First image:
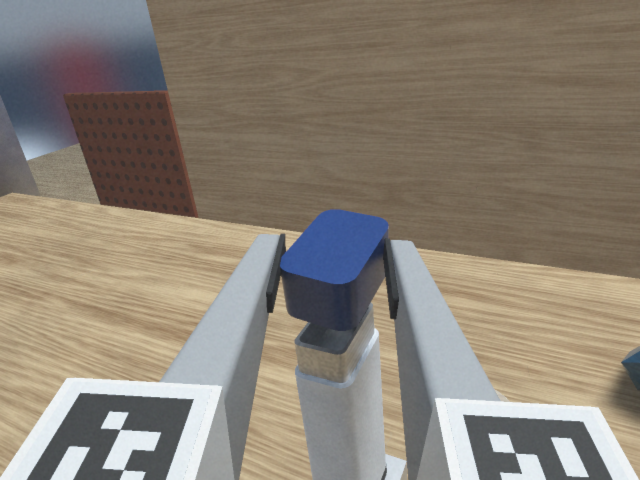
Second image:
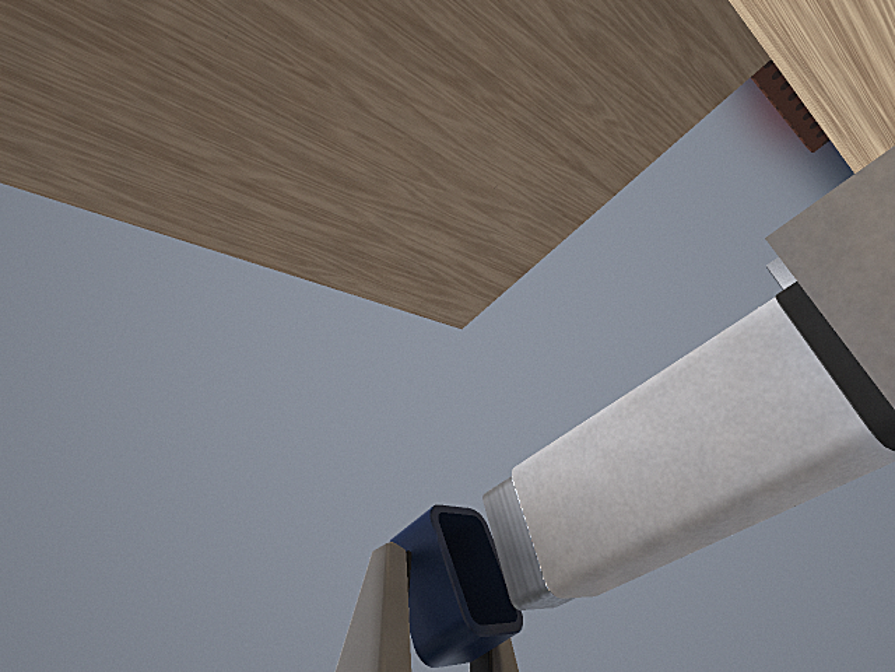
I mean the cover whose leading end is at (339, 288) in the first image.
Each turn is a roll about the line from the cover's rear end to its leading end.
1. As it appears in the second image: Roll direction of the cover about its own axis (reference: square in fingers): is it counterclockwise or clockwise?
counterclockwise
